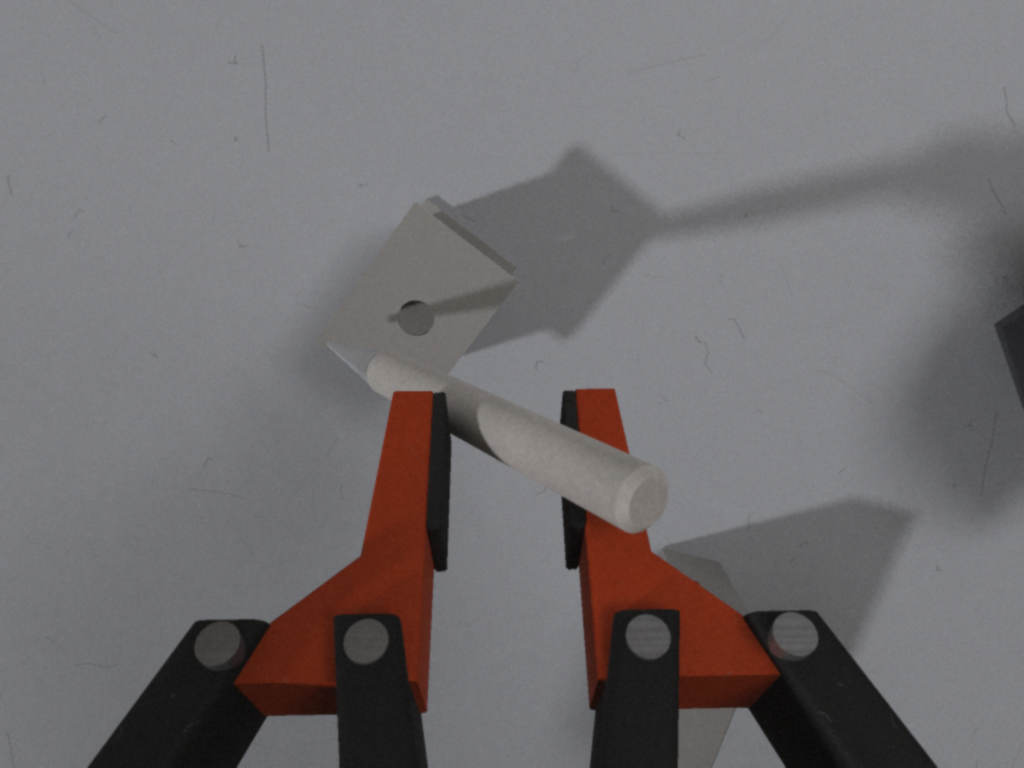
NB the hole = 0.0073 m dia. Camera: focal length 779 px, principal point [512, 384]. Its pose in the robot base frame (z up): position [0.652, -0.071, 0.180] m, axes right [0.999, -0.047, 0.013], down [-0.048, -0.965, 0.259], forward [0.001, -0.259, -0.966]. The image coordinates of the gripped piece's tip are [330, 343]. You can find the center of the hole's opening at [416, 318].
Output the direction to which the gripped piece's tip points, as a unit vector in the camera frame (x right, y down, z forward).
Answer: [-0.57, -0.23, 0.79]

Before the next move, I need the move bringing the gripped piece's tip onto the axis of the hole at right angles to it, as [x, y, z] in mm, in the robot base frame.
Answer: [15.8, 2.8, 0.0]

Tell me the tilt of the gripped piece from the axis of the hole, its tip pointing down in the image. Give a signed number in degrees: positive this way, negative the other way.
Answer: -1.0

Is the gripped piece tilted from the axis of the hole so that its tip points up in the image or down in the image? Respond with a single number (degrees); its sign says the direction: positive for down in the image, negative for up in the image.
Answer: -1.0

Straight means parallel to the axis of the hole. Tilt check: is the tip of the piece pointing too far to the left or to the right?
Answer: left

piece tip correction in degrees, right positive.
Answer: 33.7

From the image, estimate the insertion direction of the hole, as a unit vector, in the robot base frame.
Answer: [0.00, 0.00, -1.00]

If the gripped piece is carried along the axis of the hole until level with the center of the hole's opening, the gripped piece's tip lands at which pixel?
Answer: [338, 335]

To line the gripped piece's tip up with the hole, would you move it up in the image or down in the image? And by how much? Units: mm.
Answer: Up, 3.5 mm

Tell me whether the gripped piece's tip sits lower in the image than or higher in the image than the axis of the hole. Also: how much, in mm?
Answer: Lower, 3.5 mm

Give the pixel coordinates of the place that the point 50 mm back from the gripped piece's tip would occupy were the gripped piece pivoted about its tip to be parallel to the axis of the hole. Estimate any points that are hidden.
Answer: [248, 424]

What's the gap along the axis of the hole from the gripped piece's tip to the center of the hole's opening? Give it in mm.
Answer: Unclear from nearly end-on: about 0 to 12 mm. A side view would help.

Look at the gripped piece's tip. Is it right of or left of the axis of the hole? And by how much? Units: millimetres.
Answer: Left, 15.6 mm

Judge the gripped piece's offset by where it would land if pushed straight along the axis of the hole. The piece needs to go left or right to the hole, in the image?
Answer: Right

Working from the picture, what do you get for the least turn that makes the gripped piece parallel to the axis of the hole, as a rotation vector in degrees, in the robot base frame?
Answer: [-3, -34, 0]

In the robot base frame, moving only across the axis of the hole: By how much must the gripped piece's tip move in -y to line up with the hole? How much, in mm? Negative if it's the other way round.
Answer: -2.8

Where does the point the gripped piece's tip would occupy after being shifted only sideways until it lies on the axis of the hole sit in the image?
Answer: [411, 325]

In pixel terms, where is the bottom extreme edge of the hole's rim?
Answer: [416, 336]

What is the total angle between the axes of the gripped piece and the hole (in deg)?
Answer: 33.7 deg

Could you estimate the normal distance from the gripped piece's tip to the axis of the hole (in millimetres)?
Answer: 16.0 mm
